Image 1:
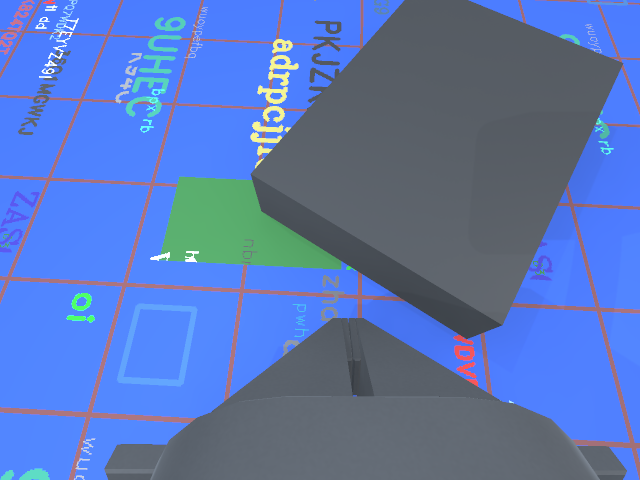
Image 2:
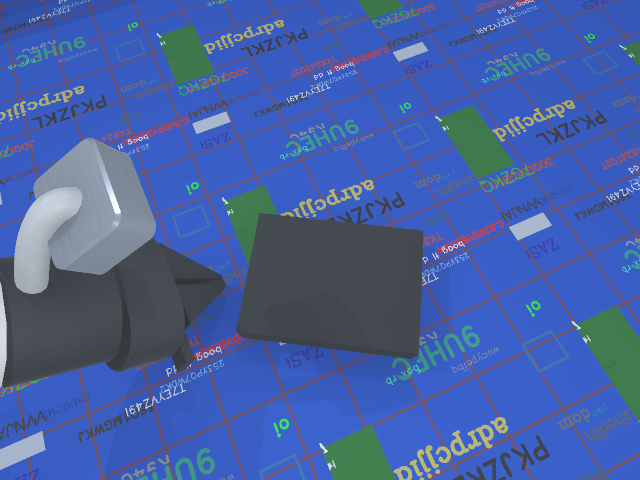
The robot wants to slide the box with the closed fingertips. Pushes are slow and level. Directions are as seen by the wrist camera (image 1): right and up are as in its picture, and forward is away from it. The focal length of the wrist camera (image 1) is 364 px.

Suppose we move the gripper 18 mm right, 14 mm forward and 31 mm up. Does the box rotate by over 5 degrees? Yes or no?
No
